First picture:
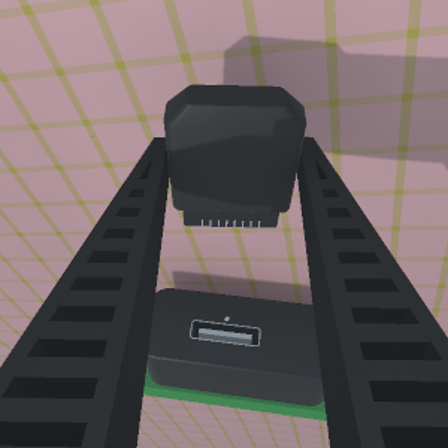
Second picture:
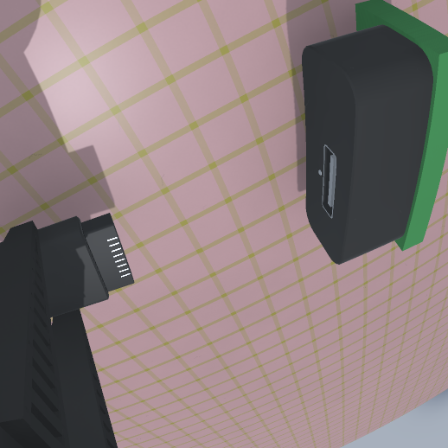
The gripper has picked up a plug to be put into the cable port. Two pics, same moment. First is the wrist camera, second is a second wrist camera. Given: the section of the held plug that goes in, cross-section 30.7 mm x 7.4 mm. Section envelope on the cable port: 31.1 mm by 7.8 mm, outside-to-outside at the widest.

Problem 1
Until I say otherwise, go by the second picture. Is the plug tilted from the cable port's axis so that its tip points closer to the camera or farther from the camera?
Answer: Farther
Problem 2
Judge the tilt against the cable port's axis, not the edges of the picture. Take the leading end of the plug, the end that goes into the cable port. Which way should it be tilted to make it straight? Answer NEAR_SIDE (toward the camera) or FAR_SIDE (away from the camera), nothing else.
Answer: NEAR_SIDE
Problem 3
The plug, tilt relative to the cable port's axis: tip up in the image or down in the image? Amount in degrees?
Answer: 1° up
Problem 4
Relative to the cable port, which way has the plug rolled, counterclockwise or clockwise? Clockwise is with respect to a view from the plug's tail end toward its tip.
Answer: Counterclockwise
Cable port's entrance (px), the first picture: (225,333)
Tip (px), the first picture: (230,218)
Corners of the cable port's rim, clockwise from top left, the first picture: (193,320), (259,329), (258,345), (190,337)
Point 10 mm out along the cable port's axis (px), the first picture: (225,323)
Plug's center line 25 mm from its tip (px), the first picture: (232,168)
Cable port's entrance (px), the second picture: (329,183)
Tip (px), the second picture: (123,249)
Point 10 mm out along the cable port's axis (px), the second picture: (307,191)
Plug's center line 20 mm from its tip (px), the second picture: (71,266)
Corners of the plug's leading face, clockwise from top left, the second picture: (109,211), (131,271), (135,284), (113,223)
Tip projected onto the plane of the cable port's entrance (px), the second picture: (326,176)
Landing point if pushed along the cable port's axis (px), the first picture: (229,329)
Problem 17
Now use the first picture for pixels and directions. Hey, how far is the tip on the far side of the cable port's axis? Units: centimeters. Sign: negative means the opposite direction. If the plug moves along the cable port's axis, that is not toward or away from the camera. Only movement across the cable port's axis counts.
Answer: 0.16
